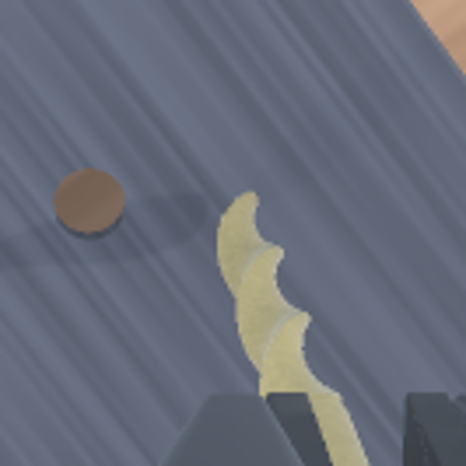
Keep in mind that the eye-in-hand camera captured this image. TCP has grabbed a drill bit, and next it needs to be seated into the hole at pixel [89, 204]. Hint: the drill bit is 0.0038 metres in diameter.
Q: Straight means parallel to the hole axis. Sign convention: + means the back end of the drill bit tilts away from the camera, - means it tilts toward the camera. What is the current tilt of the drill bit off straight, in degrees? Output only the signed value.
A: +3
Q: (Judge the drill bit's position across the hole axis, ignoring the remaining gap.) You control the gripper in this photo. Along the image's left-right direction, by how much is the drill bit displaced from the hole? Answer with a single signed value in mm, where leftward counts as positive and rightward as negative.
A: -8.6 mm
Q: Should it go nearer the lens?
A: Yes
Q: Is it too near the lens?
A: No
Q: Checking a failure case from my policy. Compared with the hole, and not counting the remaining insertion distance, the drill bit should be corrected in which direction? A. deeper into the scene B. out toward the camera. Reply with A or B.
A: B
